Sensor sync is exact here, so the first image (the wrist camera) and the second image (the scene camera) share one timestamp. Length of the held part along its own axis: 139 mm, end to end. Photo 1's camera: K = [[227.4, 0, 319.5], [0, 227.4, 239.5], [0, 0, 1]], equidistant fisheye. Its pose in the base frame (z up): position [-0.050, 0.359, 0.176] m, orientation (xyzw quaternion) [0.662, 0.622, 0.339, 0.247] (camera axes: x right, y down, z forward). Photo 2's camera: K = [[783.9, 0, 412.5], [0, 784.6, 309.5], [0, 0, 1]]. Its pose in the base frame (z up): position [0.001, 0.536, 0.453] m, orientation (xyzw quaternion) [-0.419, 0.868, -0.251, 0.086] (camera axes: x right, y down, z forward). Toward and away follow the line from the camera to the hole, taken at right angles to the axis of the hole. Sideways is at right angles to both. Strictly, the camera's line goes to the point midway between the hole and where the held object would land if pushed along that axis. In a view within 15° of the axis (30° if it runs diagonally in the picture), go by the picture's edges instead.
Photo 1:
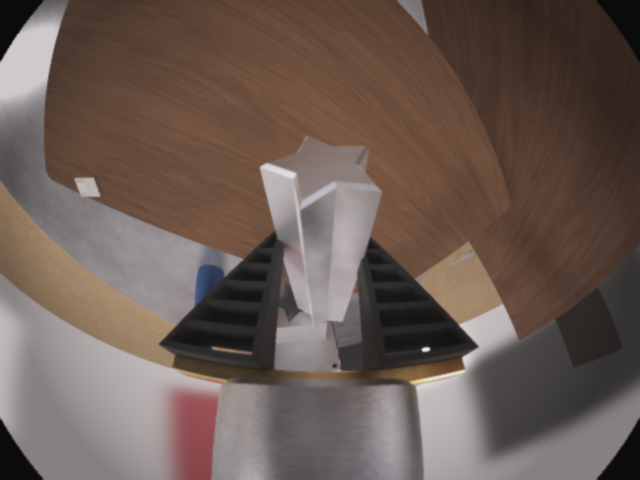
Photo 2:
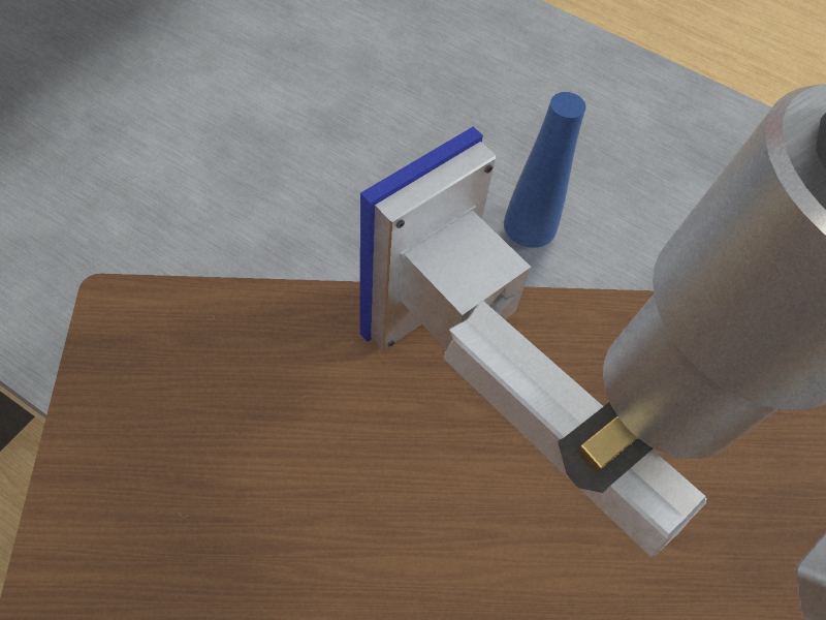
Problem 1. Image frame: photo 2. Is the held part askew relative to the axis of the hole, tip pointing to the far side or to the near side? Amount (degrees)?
far side, 5 degrees

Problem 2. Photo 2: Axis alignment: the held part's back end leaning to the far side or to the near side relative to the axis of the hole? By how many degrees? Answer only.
near side, 5 degrees

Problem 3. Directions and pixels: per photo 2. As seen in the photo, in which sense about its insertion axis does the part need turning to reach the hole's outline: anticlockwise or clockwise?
anticlockwise

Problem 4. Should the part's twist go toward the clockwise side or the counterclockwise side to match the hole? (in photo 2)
counterclockwise

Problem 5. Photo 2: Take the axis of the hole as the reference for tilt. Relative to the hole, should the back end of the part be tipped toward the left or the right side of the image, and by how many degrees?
Toward the left side, 4 degrees

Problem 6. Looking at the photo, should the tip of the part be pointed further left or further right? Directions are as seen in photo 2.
It should be pointed further right.

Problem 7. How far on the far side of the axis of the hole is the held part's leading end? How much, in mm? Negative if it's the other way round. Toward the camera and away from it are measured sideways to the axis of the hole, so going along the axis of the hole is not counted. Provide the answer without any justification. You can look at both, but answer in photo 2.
-20.2

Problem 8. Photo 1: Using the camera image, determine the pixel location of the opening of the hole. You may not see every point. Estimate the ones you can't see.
(294, 300)

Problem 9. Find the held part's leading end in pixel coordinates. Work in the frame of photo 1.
(322, 308)

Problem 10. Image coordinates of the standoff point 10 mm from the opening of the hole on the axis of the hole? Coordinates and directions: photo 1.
(293, 295)

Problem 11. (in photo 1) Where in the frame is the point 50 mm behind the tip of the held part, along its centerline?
(322, 284)

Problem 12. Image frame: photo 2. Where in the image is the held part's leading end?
(467, 328)

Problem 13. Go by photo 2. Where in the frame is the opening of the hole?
(490, 313)

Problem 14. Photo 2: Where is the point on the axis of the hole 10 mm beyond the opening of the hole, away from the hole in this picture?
(503, 325)

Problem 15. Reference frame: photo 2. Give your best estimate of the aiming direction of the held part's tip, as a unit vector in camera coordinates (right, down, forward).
[-0.65, -0.61, 0.44]

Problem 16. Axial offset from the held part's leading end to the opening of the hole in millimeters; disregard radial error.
3.3 mm

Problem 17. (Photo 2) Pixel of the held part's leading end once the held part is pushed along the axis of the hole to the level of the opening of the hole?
(462, 324)

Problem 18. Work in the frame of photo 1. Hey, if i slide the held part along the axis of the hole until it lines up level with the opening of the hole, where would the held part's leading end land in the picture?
(322, 310)
